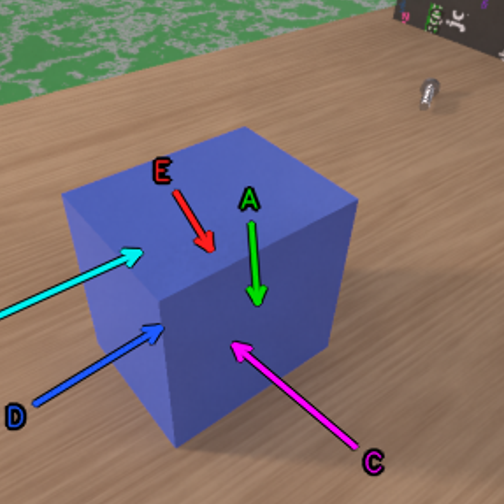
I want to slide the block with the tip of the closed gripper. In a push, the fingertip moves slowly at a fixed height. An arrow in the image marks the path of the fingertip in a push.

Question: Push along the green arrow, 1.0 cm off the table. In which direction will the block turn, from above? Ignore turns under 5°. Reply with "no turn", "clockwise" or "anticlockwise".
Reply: clockwise
